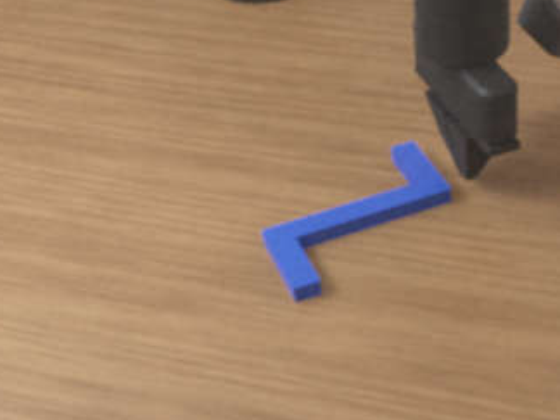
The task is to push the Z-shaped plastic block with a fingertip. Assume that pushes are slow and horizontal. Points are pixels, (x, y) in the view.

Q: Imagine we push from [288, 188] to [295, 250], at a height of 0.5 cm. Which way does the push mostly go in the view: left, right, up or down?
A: down

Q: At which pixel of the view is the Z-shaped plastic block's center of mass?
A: [359, 215]

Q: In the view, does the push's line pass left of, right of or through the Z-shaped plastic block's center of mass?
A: Left of it

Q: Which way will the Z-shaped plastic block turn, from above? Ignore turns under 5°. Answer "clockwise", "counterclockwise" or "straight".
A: counterclockwise
